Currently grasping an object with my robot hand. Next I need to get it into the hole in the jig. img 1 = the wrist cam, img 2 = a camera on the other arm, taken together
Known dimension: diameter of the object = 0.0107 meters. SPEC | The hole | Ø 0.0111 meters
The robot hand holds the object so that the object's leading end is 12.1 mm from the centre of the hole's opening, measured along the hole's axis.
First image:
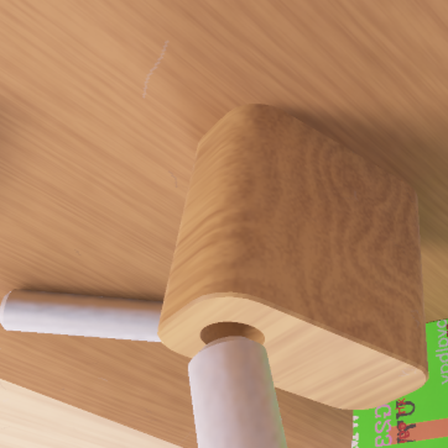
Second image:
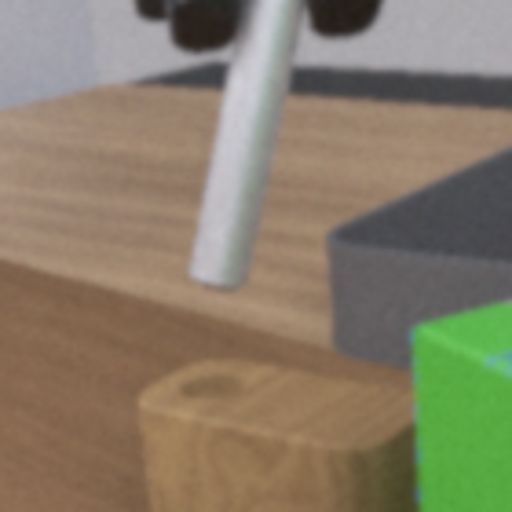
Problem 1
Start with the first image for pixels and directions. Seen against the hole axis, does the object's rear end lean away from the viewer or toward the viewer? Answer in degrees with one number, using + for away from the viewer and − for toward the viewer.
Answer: -4
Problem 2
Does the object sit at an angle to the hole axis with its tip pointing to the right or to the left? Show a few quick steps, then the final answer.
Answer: Tip at (226, 351)
10 mm back along its center line: (238, 419)
If it were straight, that would be at (216, 423)
The difference has a component of 21.4 px to the right
At about 7.84 px/mm, that's 21.4 / 7.84 = 2.7 mm
Its rear end leans asin(2.7 / 10) = 16° that way, so its tip points to the left
So: Left
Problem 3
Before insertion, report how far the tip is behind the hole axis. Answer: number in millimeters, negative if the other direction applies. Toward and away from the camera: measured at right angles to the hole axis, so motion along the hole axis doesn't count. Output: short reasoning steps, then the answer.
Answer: The first image: tip at (226, 351), hole at (232, 337)
The second image: tip at (216, 285), hole at (212, 387)
Let g be the gap along the axis, d the offset away from the first image's camera, and s the offset to the right in the first image
s ≈ -0.7 mm
In the first image it looks 1.9 mm out along the axis: 0.89 g + 0.45 d = 1.9
In the second image it looks 18.4 mm out along the axis: 0.93 g - 0.36 d - 0.06 s = 18.4
Solving: g = 12.1 mm, d = -19.7 mm
So: -19.7
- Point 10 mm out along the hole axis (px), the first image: (224, 394)
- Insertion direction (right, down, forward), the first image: [0.00, -0.74, 0.67]
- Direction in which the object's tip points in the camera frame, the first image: [-0.28, -0.70, 0.65]
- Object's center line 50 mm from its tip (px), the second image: (272, 10)
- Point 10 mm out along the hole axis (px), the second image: (206, 332)
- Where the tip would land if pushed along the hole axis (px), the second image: (222, 347)
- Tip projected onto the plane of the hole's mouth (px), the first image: (237, 276)
